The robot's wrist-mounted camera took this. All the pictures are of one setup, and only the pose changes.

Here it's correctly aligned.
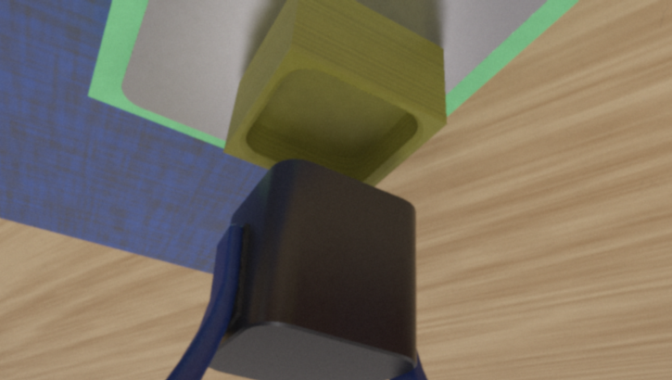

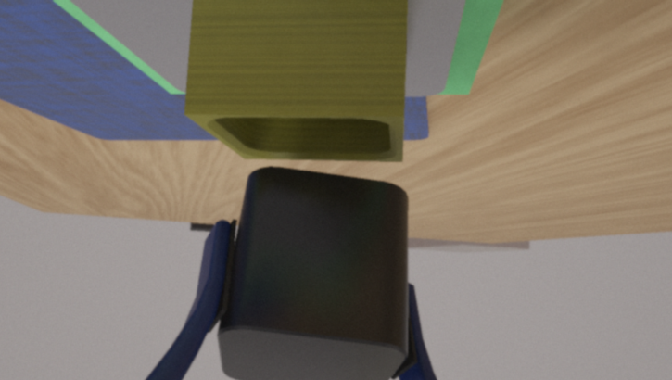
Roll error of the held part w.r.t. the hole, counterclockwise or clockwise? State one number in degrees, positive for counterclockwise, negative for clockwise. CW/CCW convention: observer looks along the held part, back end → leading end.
-13

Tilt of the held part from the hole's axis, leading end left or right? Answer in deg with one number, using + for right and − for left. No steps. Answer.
3

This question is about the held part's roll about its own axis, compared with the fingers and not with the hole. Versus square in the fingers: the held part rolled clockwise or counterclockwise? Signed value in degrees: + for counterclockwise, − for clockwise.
22

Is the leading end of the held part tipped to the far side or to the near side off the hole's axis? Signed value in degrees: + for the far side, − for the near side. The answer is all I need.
26

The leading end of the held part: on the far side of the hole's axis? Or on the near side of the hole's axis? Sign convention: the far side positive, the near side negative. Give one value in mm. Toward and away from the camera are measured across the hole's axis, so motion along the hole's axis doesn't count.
7
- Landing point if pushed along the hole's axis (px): (325, 148)
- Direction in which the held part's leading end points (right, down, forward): [0.09, -0.84, 0.53]

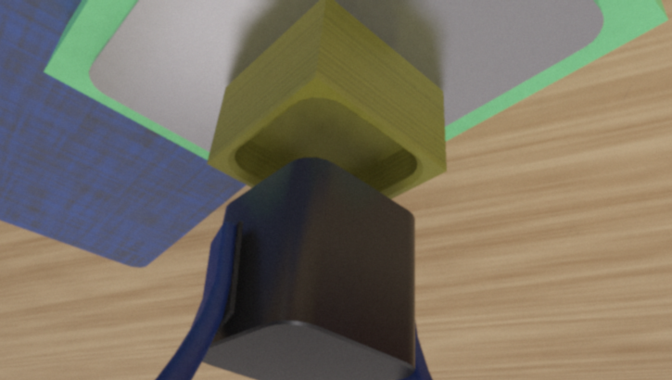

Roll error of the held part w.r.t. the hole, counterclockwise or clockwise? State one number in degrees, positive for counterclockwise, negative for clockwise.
0

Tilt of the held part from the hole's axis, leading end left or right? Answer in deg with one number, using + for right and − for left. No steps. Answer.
0

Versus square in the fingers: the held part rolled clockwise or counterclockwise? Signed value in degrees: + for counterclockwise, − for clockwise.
-13

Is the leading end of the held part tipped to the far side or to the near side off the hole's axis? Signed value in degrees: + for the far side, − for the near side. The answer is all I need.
0

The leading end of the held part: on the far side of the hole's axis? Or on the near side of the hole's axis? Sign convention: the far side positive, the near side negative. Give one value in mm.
0
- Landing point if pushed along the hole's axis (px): (324, 167)
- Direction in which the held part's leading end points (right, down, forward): [0.09, -0.84, 0.53]

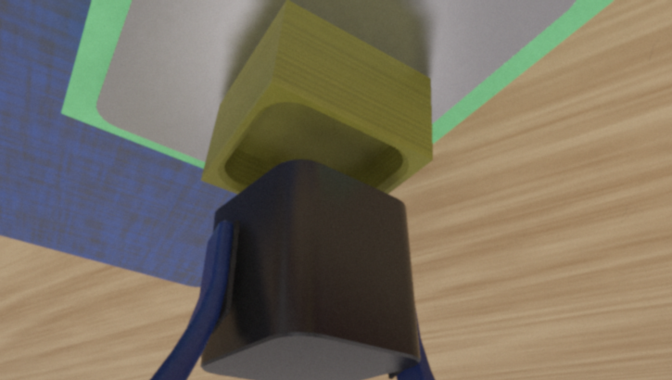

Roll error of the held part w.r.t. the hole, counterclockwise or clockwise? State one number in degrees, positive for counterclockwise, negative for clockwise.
-9

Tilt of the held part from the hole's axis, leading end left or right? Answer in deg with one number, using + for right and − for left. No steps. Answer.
-6

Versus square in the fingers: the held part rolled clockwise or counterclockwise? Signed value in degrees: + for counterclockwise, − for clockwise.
-11

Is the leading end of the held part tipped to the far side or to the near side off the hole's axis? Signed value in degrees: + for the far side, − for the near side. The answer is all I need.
-3

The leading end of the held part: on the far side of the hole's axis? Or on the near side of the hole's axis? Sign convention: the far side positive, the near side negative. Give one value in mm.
-2
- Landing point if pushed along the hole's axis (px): (314, 166)
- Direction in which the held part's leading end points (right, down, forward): [-0.01, -0.88, 0.47]

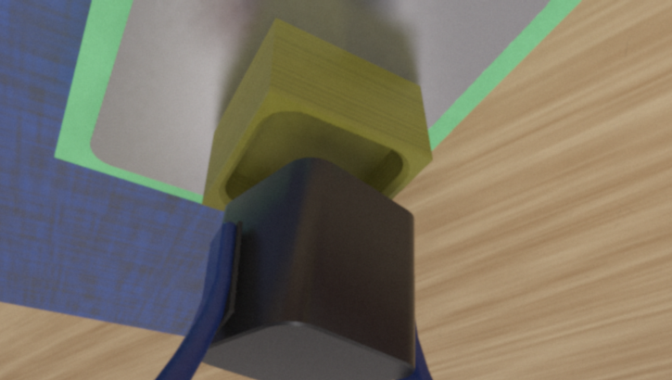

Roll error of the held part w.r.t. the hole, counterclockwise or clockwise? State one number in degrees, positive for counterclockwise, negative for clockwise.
-13

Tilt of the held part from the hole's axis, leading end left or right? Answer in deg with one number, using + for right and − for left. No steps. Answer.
5

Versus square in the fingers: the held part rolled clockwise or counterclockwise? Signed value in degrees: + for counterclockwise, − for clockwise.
-13

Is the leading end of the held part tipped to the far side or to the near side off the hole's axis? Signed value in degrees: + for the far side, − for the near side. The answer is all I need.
-6

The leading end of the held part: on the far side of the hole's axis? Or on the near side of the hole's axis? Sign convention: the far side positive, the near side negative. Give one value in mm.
-1
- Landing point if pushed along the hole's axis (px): (318, 180)
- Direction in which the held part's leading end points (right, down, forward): [0.09, -0.84, 0.53]

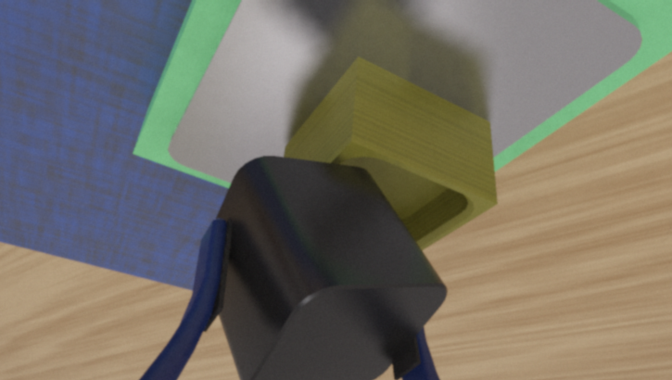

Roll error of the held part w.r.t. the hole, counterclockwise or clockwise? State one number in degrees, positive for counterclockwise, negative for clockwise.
0

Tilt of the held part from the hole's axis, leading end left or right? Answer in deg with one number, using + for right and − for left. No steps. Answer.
-27

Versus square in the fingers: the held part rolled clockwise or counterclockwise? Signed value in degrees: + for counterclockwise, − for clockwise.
4

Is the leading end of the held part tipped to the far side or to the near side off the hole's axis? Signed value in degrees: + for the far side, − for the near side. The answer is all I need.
12

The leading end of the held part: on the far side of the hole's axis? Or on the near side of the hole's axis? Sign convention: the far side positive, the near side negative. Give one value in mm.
-14
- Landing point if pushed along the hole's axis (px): (292, 179)
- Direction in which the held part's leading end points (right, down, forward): [-0.38, -0.69, 0.62]

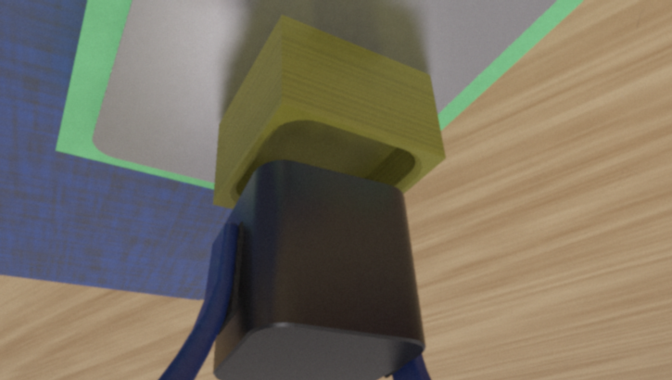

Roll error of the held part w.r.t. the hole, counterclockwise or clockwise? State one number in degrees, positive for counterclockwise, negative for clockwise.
4

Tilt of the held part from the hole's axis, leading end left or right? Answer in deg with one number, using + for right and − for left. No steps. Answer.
0

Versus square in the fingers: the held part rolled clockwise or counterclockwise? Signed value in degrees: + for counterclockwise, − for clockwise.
4

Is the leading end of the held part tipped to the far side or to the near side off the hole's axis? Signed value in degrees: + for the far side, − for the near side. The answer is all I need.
2

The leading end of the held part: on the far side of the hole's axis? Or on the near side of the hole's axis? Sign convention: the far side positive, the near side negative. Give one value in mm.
-2
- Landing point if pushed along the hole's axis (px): (309, 178)
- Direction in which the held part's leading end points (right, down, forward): [-0.04, -0.84, 0.54]

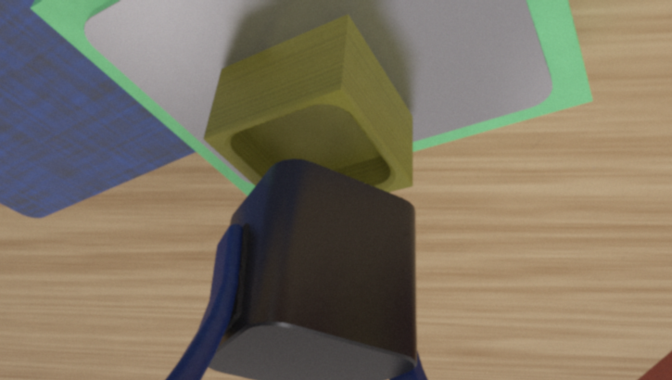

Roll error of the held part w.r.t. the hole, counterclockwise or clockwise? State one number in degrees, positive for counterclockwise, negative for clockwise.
31

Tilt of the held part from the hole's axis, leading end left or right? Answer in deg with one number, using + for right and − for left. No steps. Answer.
0

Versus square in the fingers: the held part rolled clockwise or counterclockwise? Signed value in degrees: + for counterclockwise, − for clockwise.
0

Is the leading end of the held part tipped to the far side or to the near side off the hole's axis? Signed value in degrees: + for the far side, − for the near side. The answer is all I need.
0

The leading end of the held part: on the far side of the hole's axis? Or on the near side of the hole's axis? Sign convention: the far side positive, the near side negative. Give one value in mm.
-14
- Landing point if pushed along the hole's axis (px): (328, 136)
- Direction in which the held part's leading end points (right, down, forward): [0.08, -0.84, 0.53]
